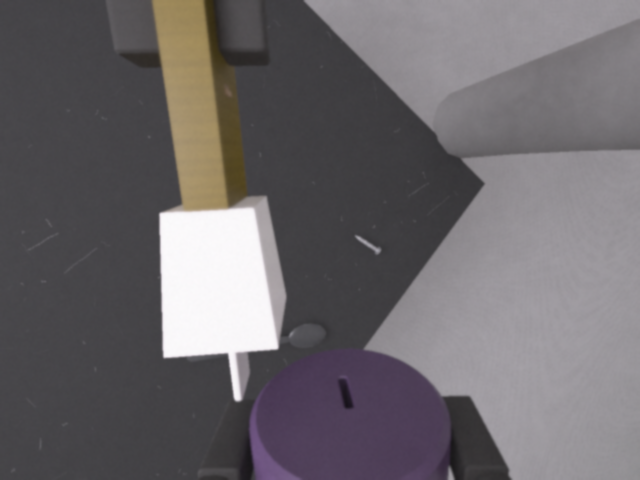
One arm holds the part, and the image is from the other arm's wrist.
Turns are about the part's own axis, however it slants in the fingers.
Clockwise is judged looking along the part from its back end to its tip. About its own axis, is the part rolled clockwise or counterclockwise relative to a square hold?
Clockwise
